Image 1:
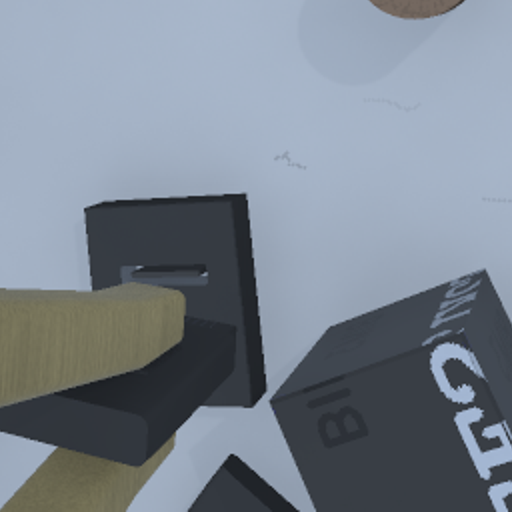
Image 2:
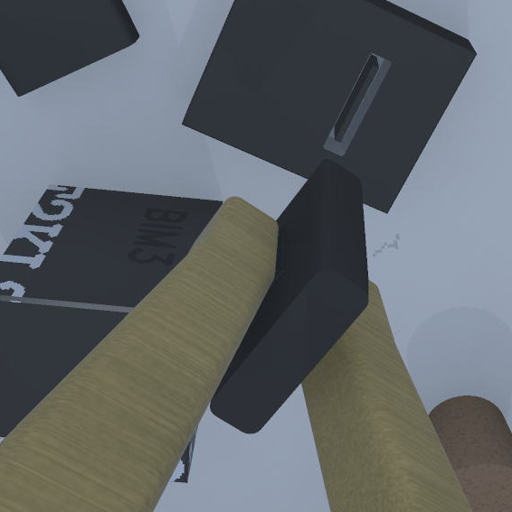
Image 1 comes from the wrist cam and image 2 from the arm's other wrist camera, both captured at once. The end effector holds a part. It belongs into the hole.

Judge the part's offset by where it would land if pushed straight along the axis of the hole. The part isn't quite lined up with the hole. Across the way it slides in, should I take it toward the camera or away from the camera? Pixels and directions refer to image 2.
toward
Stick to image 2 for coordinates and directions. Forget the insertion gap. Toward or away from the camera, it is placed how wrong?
Too far away from the camera
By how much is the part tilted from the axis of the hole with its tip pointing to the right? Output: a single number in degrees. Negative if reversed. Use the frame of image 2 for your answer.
1
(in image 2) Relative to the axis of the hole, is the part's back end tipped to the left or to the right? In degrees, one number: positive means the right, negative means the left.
-1
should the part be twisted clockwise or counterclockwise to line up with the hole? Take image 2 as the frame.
counterclockwise
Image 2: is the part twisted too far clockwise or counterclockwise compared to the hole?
clockwise
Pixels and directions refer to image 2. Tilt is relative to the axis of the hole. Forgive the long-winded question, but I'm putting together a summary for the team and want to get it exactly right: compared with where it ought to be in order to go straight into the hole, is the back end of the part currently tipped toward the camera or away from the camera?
Toward
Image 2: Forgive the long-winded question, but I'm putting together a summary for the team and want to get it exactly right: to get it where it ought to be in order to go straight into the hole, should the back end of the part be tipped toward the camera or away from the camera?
Away
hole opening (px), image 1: (163, 275)
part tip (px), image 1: (186, 326)
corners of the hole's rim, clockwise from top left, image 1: (120, 266), (205, 264), (208, 284), (122, 286)
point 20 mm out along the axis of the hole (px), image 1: (127, 296)
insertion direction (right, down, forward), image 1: [0.35, 0.01, 0.94]
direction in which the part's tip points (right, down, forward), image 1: [0.36, -0.02, 0.93]
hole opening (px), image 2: (356, 106)
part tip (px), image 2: (299, 209)
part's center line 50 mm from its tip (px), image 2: (286, 355)
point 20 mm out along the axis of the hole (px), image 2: (361, 140)
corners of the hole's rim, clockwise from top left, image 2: (371, 52), (392, 62), (343, 156), (322, 147)
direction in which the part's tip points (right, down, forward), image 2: [0.03, -0.41, 0.91]
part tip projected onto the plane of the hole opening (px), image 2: (301, 159)
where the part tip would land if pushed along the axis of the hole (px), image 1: (226, 296)
